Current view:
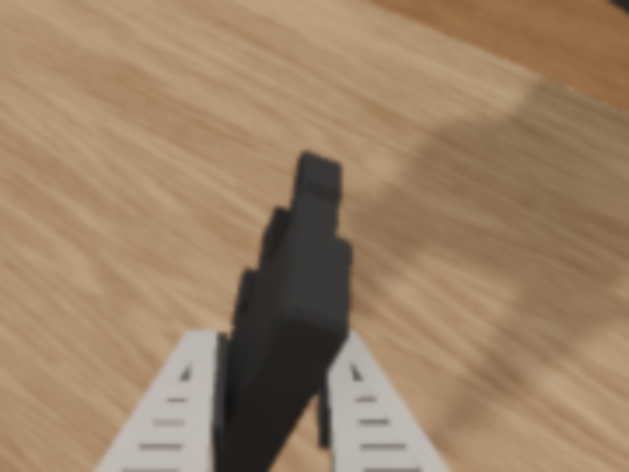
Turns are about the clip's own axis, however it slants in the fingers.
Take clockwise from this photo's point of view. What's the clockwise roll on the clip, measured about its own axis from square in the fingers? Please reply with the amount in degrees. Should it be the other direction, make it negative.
21.3
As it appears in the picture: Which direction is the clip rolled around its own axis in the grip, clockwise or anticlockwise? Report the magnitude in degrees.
21.3 degrees clockwise
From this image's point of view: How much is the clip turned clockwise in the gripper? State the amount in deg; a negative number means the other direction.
21.3
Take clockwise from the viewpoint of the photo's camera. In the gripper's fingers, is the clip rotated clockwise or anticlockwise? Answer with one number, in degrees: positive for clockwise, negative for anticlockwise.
21.3
